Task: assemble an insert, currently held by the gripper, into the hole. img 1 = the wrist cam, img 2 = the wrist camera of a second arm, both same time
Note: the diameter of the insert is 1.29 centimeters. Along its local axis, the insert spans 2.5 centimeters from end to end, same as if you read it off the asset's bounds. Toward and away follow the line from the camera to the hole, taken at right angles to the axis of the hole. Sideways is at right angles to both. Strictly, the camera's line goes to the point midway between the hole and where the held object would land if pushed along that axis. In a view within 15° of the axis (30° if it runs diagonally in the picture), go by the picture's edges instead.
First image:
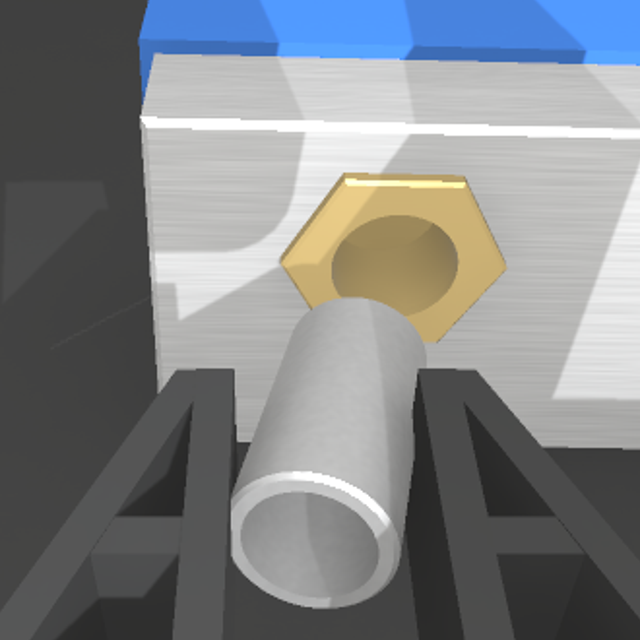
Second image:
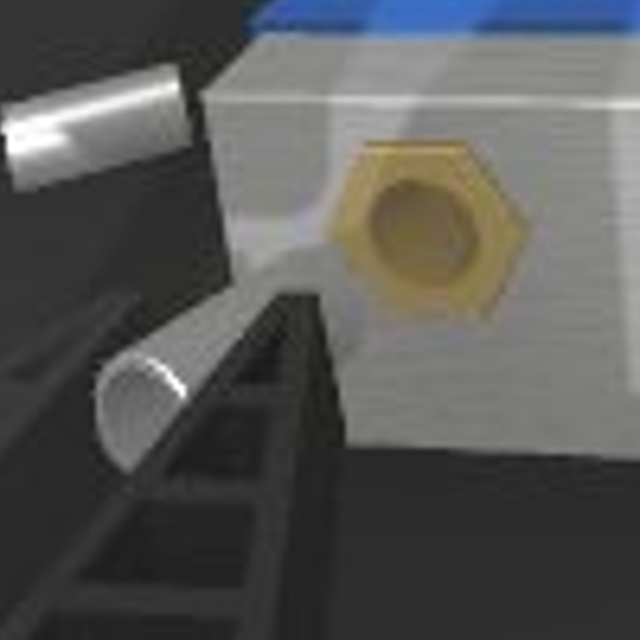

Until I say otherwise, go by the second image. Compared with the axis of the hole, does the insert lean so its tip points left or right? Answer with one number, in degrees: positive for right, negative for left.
+15

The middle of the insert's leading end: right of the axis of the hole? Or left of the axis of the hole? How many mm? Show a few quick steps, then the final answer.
Tip at [316, 306], hole at [423, 234]
Gap along the axis ≈ 15.8 mm
Pushed straight in, it lands at [380, 225]
Its miss has a component of 40.4 px left
Scale that way ≈ 8.85 px/mm
Offset = 40.4 / 8.85 = 4.6 mm
Final answer: Left, 4.6 mm
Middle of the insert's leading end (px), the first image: [356, 358]
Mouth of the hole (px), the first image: [394, 268]
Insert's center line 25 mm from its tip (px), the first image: [309, 543]
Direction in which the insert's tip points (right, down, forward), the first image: [0.21, -0.51, 0.84]
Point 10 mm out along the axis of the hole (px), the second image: [385, 285]
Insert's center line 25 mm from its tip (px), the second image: [143, 419]
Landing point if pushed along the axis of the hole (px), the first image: [346, 259]
